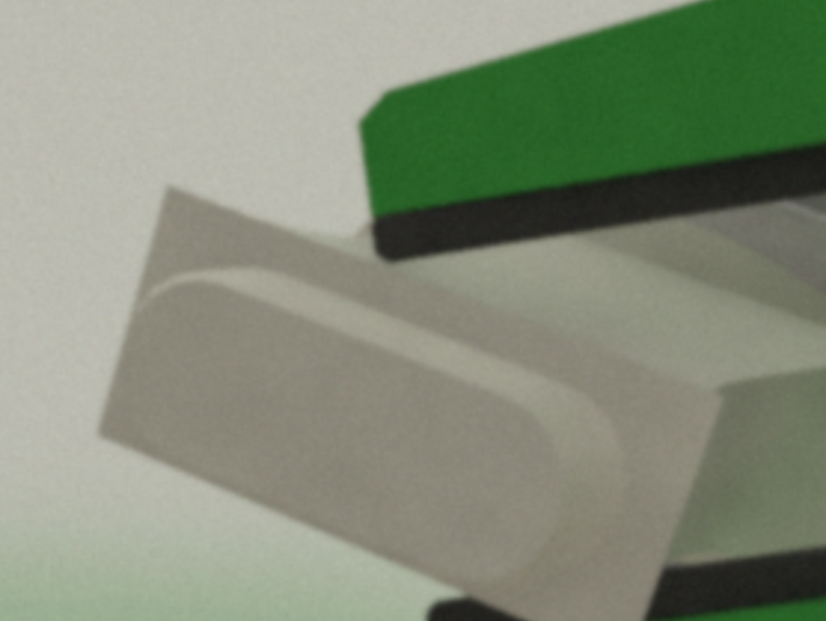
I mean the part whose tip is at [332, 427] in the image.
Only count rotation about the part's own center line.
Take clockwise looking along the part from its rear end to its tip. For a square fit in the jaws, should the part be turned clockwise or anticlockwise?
Clockwise
